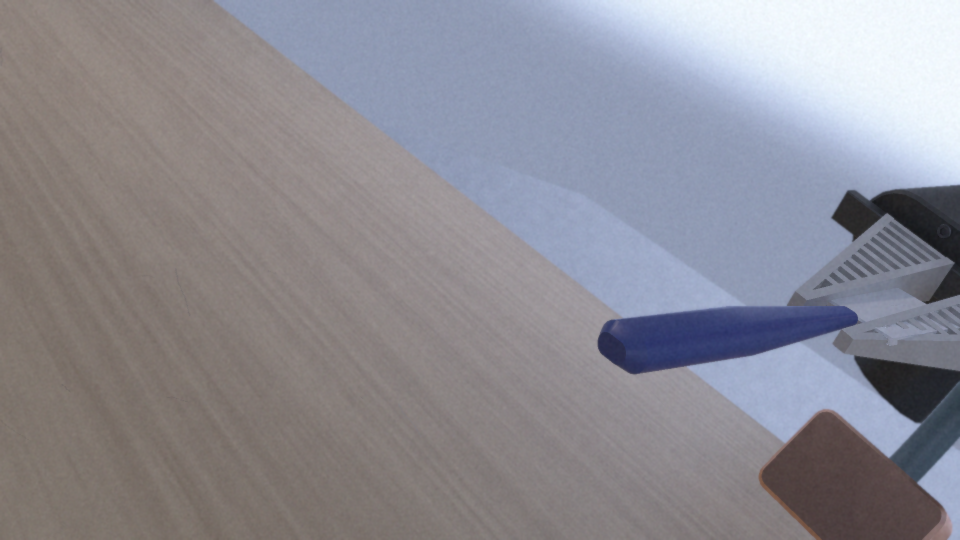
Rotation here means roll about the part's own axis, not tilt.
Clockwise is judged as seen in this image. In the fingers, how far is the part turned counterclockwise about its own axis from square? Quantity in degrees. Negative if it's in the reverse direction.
+9
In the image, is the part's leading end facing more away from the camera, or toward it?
toward
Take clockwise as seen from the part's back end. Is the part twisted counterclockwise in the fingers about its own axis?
no
